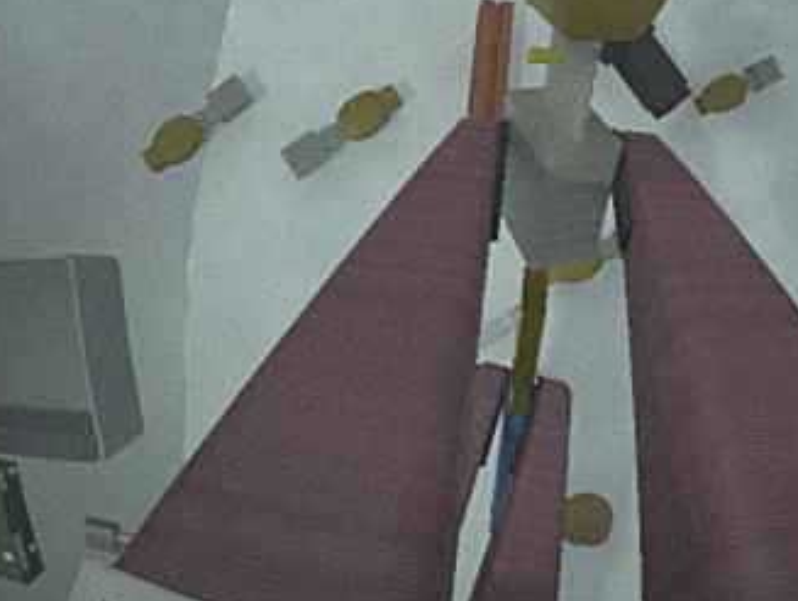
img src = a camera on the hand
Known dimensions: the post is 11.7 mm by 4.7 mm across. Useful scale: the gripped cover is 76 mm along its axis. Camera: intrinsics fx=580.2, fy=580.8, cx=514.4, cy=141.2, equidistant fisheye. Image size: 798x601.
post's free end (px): (535, 289)
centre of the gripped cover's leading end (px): (542, 229)
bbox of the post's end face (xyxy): [521, 266, 547, 314]
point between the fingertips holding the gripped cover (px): (558, 136)
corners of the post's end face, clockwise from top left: (523, 266), (547, 267), (547, 314), (521, 312)
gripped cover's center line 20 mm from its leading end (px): (559, 132)
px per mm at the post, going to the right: 5.3
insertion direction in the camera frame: [-0.07, 0.82, 0.57]
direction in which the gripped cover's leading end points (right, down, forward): [-0.11, 0.84, 0.53]
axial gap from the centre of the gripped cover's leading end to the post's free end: 13 mm
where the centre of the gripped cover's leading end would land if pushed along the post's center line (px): (535, 279)
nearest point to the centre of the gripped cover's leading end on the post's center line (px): (542, 239)
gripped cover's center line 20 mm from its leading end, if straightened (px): (554, 136)
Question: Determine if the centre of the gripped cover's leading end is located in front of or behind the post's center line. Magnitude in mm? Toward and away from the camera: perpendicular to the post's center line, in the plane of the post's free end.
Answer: 3 mm behind
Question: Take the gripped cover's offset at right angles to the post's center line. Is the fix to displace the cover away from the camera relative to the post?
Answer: No
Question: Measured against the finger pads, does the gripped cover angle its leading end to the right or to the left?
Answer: left
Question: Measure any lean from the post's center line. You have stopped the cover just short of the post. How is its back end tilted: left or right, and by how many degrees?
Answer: Right, 2°
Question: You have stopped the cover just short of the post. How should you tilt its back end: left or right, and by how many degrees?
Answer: Left, 2°
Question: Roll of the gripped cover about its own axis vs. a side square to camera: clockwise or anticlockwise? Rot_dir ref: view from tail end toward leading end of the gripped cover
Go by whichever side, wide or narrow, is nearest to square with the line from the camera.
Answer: anticlockwise
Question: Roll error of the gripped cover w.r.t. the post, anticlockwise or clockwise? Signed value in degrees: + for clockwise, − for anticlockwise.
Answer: -22
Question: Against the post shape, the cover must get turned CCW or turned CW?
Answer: CW
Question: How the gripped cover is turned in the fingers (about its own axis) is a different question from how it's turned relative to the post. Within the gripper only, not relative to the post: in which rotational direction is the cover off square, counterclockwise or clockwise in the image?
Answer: Counterclockwise
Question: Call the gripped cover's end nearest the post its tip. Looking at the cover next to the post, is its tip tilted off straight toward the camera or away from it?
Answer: Its tip is tilted off toward the camera.
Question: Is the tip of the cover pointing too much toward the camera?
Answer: Yes
